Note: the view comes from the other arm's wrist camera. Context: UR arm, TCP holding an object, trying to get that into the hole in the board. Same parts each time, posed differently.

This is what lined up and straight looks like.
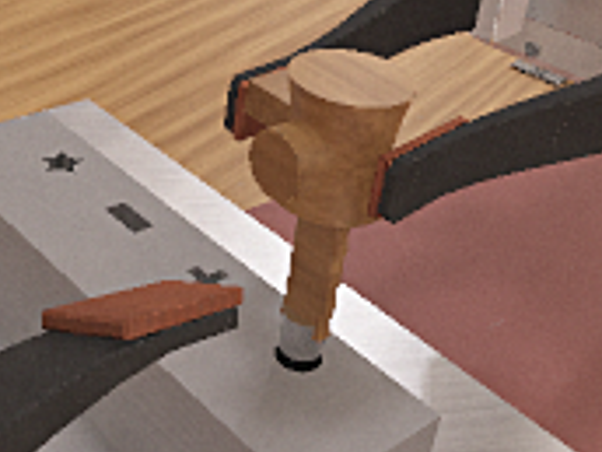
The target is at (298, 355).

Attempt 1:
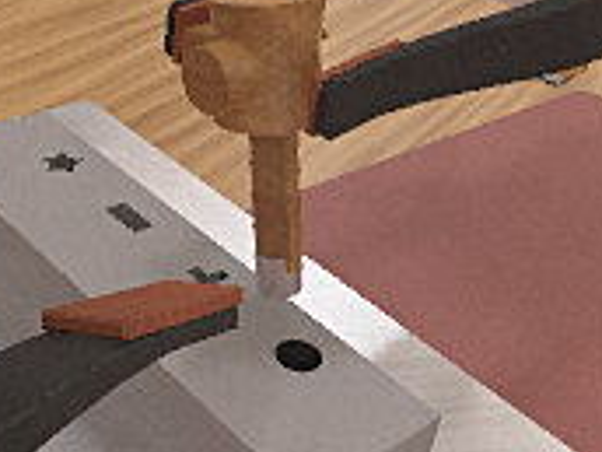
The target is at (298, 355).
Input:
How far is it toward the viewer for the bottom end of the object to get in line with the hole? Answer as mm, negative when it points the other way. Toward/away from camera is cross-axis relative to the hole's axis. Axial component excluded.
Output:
5.7
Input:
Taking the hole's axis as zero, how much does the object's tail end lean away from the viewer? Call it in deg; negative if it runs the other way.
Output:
9
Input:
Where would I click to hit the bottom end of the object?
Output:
(279, 289)

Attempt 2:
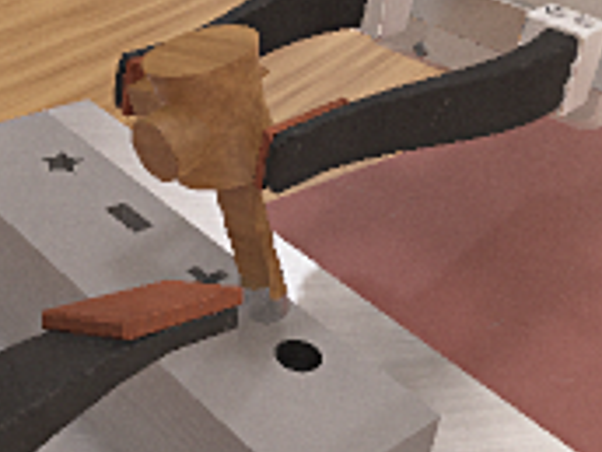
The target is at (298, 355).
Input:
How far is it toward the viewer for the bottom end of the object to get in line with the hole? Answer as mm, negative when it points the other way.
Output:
11.0
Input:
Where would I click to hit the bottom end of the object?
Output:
(270, 310)

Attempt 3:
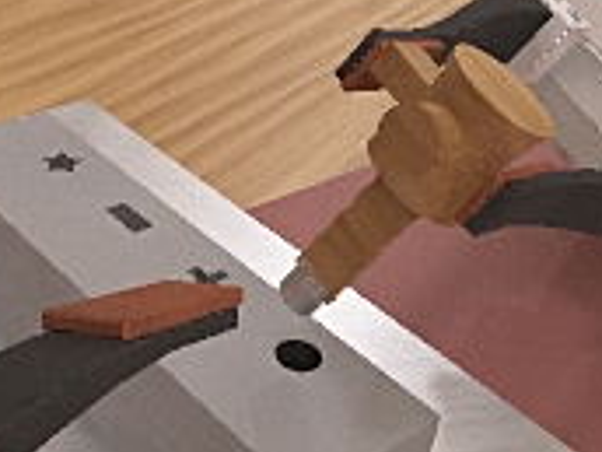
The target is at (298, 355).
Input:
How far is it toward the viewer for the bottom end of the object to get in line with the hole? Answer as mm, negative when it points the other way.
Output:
4.3
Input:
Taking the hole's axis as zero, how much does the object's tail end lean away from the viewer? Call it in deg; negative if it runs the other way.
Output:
0
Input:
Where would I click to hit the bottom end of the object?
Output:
(296, 298)

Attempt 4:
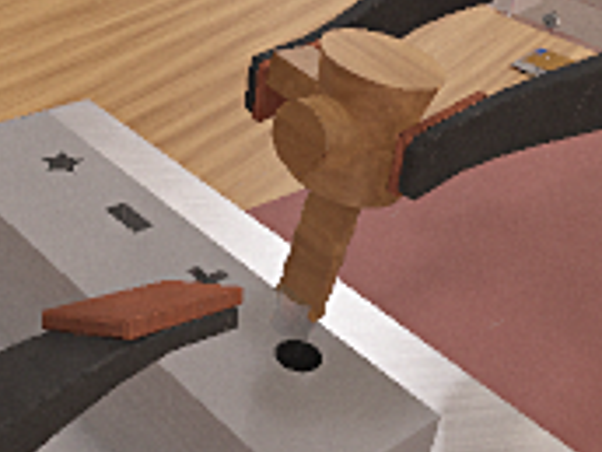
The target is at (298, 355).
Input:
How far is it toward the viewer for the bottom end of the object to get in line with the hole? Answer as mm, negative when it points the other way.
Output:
0.7
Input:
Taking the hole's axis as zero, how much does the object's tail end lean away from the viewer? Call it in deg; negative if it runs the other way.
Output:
1
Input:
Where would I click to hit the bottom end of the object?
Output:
(291, 325)

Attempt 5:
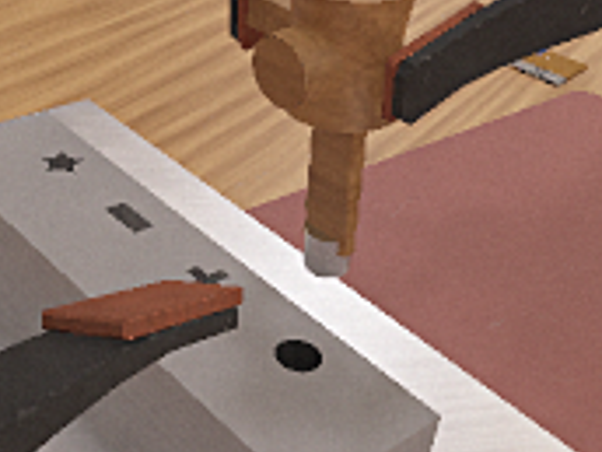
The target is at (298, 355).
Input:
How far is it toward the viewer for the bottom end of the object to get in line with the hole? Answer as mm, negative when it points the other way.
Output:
3.2
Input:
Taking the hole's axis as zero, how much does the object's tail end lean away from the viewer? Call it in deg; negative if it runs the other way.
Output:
-3
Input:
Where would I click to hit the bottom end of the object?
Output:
(326, 264)

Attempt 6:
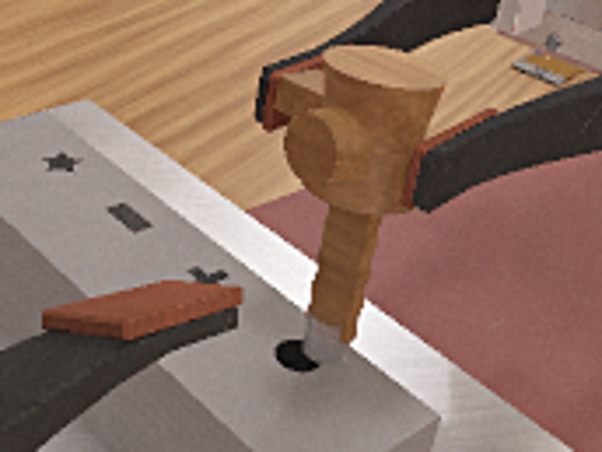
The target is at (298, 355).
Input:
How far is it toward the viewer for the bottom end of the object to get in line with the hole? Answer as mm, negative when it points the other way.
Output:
-1.5
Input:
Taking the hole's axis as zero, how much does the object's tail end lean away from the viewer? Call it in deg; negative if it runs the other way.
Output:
7
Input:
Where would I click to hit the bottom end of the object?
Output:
(324, 351)

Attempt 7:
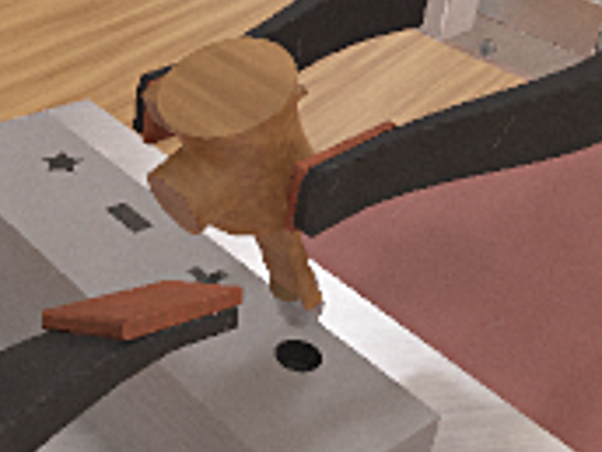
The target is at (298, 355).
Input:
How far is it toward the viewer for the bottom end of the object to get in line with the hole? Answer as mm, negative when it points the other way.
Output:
-1.1
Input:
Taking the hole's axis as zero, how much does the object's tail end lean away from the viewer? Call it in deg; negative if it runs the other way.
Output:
-20
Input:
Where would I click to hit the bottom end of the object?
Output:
(301, 307)
